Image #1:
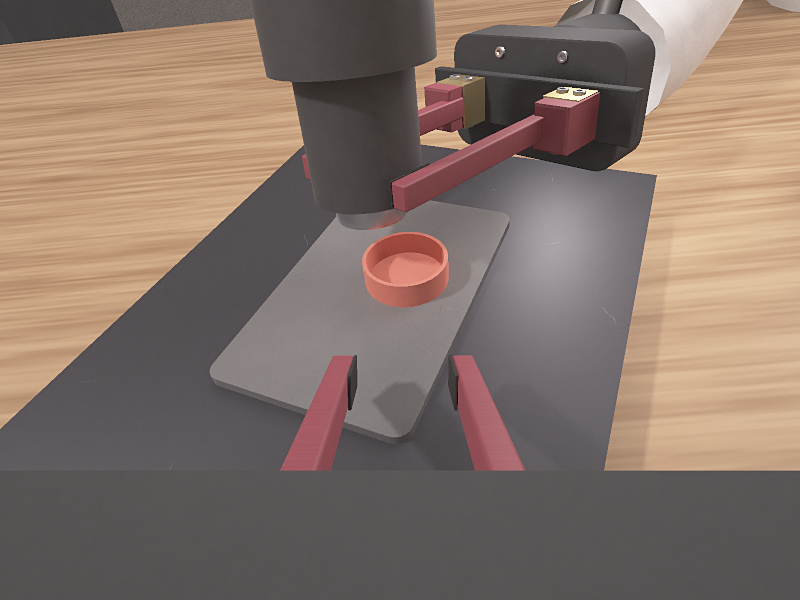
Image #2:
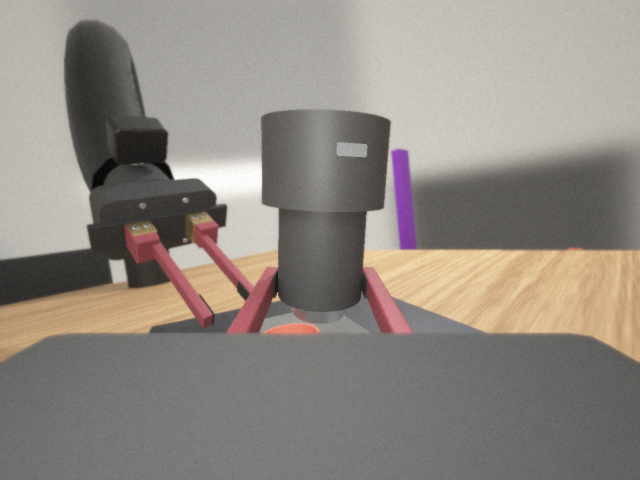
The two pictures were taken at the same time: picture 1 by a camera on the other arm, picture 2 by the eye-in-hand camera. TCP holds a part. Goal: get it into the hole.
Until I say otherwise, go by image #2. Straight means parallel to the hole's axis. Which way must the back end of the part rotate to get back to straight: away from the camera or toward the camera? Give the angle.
Away from the camera, 8°
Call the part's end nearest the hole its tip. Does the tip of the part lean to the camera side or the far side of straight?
It leans to the far side, by 8°.
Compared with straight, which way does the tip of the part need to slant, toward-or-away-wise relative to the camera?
Toward the camera
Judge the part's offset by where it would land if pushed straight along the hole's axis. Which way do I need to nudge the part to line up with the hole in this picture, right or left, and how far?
Left, 17.6 mm
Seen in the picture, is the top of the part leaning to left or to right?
right
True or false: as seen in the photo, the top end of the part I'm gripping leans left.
False
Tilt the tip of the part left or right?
Right
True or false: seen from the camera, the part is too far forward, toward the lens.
True
